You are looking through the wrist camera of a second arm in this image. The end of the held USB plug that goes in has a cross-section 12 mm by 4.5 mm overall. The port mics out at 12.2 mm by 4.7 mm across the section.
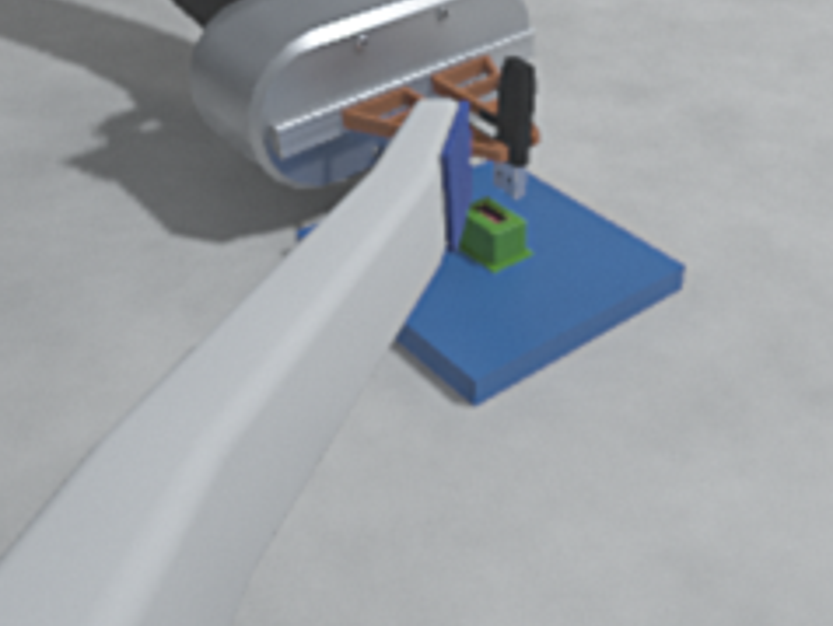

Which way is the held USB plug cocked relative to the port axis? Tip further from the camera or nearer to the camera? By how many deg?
0 degrees

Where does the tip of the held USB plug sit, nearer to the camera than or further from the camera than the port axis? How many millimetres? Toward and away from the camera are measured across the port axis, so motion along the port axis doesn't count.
Unclear from this view: somewhere between 1.0 mm nearer and 9.0 mm further. I'd look again from closer, or from another side.

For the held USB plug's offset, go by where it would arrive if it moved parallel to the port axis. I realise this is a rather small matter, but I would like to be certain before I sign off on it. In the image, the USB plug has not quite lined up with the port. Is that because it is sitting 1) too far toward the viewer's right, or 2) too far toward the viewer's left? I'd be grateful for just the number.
1

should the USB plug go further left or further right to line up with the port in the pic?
further left

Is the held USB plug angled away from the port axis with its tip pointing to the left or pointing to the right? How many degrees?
left, 3 degrees

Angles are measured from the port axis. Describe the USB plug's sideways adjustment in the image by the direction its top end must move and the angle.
Left, 3°

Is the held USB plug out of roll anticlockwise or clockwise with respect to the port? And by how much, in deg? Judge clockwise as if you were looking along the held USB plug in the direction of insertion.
Unclear from this view: somewhere between 11 degrees clockwise and 33 degrees anticlockwise. I'd look again from closer, or from another side.
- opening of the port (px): (491, 213)
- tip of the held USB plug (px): (508, 189)
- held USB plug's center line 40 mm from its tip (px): (517, 82)
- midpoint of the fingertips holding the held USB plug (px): (520, 147)
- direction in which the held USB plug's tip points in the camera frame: [-0.12, 0.85, 0.51]
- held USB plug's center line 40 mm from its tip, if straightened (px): (511, 81)
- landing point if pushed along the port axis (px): (508, 210)
